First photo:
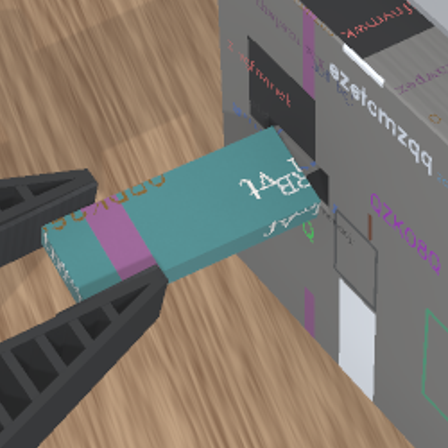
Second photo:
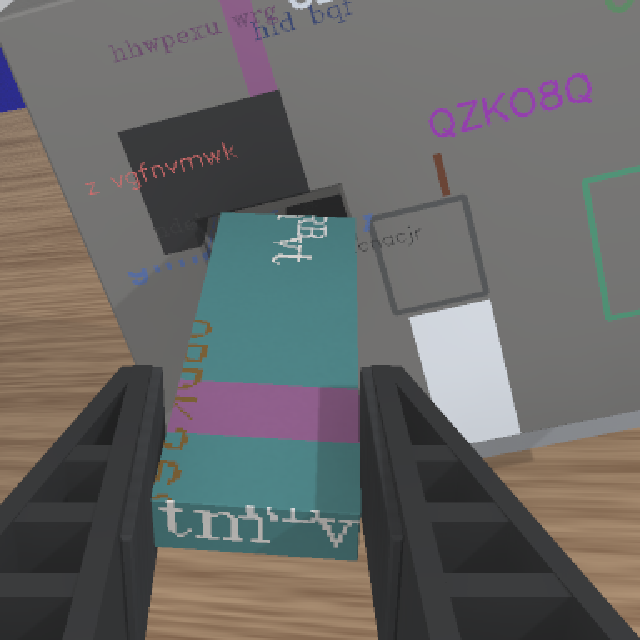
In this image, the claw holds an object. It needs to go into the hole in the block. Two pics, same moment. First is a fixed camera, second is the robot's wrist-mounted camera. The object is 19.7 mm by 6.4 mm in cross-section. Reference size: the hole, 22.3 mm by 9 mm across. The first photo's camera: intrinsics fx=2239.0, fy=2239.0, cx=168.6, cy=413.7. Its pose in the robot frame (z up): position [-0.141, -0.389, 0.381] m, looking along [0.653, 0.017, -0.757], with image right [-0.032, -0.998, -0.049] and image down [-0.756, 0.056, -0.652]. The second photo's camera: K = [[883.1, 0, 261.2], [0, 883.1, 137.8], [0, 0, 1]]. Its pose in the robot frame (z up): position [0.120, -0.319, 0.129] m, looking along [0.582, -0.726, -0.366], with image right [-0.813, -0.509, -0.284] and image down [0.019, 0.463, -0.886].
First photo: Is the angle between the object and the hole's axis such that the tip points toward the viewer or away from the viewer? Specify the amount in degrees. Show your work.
Tip at (295, 171)
50 mm back along its center line: (76, 267)
If it were straight, that would be at (83, 270)
The difference has a component of 5.2 px away from the viewer
At about 1.54 px/mm, that's 5.2 / 1.54 = 3.4 mm
Its tail end leans asin(3.4 / 50) = 4° that way, so its tip points toward the viewer
Answer: 4° toward
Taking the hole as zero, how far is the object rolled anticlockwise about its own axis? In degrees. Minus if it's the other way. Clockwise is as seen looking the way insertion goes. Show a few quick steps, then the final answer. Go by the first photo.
Across its tip, its midline runs from (271, 134) to (319, 208)
Matched to the hole, that would run from (271, 143) to (320, 200)
So it's rolled about 16° clockwise
Answer: -16
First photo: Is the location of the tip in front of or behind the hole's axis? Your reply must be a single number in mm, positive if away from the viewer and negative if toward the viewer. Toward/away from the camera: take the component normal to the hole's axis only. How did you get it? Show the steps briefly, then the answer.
The first photo: tip at (295, 171), hole at (296, 162)
The second photo: tip at (287, 233), hole at (274, 231)
Let g be the gap along the axis, d the offset away from the first photo's camera, and s the offset downward in the first photo
s ≈ 1.6 mm
In the first photo it looks 1.0 mm out along the axis: 0.92 g + 0.4 d = 1.0
In the second photo it looks 0.2 mm out along the axis: 0.49 g + 0.8 d + 0.34 s = 0.2
Solving: g = 1.7 mm, d = -1.5 mm
Answer: -1.5
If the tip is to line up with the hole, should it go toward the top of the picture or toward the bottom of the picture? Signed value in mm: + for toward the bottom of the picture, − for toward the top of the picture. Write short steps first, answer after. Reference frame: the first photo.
Tip at (295, 171), hole at (296, 162)
Gap along the axis ≈ 1.7 mm
Pushed straight in, it lands at (302, 168)
Its miss has a component of 7.9 px toward the bottom of the picture
Scale that way ≈ 4.92 px/mm
Offset = 7.9 / 4.92 = 1.6 mm
Answer: -1.6
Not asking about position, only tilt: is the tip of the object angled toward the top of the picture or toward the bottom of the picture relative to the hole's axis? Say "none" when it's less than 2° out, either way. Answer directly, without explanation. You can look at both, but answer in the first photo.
none
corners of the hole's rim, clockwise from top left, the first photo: (265, 115), (327, 177), (326, 209), (266, 147)
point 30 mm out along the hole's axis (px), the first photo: (171, 220)
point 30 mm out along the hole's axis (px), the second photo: (268, 354)
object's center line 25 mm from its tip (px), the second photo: (275, 341)
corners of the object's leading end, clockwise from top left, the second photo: (221, 211), (355, 217), (353, 254), (222, 248)
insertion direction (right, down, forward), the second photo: [0.04, -0.39, 0.92]
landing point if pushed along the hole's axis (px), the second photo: (288, 227)
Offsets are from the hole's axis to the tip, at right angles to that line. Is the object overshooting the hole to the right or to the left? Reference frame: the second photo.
right
